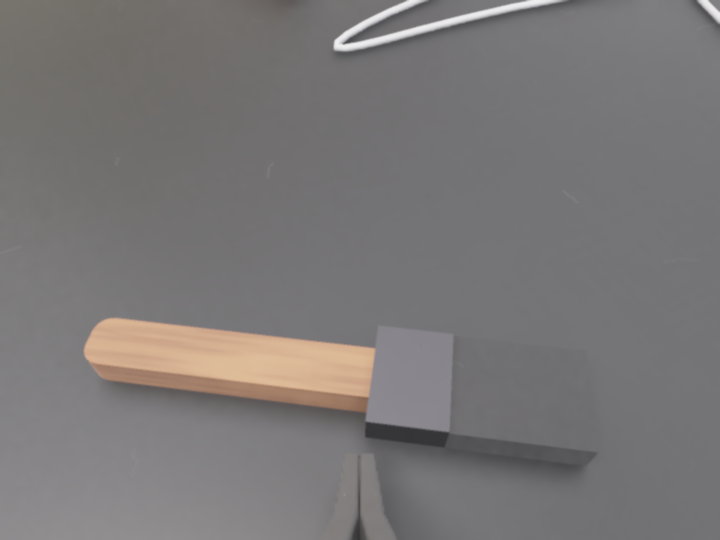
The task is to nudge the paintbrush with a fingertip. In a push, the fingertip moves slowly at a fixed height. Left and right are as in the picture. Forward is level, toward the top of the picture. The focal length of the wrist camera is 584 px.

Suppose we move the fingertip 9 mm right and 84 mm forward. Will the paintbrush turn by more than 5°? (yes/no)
yes

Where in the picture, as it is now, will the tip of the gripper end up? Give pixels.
(381, 265)

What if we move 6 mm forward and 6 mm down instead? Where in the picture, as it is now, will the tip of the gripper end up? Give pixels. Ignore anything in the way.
(359, 476)

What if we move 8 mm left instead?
(332, 490)
